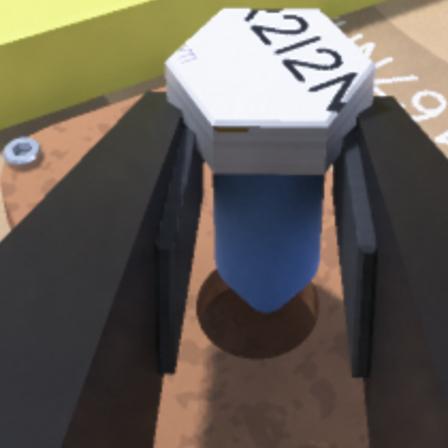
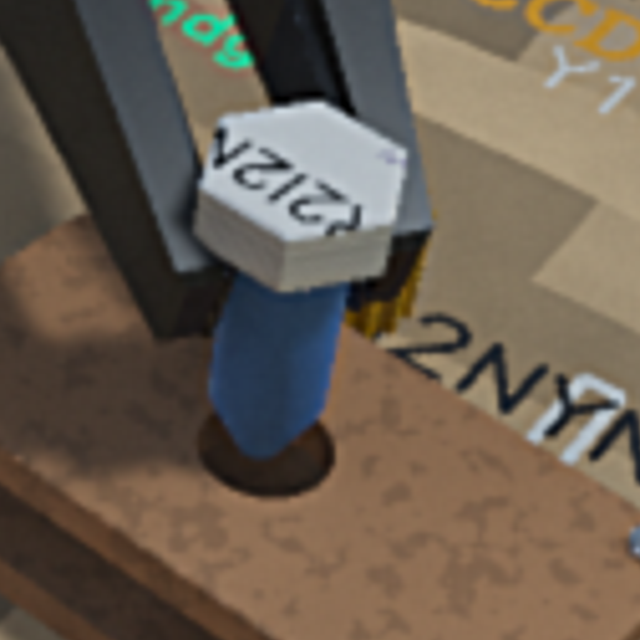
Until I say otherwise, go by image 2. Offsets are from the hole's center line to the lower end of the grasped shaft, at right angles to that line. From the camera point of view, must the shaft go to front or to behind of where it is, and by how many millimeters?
To behind, 1 mm

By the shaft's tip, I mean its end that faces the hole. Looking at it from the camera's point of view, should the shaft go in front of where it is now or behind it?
behind

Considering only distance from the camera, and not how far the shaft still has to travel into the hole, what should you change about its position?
Move it farther from the camera

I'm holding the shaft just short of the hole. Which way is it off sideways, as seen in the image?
Left.
